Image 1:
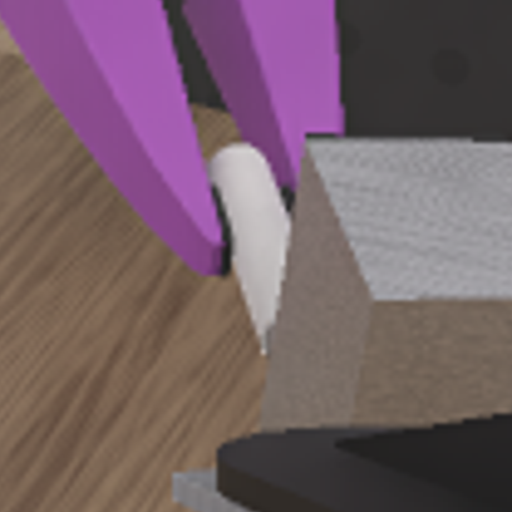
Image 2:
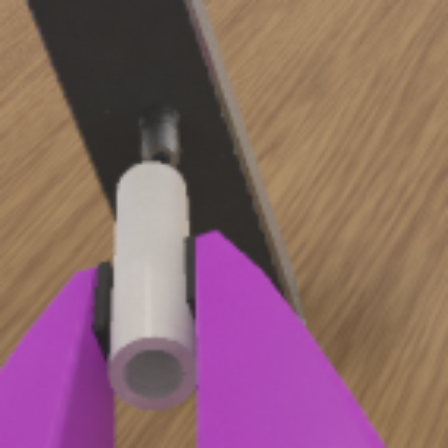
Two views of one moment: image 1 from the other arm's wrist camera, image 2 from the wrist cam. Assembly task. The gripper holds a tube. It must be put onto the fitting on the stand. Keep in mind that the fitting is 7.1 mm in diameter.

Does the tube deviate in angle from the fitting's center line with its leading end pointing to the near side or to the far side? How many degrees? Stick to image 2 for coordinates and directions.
1 deg to the near side
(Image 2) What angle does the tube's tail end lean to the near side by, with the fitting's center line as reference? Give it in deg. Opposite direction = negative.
-1
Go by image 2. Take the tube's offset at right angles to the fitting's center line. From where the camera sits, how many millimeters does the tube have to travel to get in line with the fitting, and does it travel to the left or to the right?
2 mm, to the right
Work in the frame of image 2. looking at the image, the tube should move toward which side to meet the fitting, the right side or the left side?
the right side
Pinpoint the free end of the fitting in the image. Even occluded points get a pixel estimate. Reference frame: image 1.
[303, 386]
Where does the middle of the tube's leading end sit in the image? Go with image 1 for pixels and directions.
[297, 337]
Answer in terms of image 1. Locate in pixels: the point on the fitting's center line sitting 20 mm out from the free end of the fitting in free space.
[275, 306]
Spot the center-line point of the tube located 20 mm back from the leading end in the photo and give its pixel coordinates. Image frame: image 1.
[270, 264]
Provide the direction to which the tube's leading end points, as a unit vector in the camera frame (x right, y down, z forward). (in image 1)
[0.18, 0.48, -0.86]
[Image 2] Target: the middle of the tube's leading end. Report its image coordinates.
[152, 192]
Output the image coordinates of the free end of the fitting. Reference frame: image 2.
[160, 161]
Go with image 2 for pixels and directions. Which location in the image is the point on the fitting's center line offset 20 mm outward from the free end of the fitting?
[161, 216]
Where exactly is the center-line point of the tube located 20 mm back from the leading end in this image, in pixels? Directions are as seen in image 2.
[152, 254]
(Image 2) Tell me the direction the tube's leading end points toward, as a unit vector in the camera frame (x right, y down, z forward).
[-0.01, -0.43, 0.90]
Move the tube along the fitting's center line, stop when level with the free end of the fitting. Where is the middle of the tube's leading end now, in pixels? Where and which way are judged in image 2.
[151, 162]
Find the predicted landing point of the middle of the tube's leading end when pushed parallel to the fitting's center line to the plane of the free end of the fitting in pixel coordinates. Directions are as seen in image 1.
[313, 384]
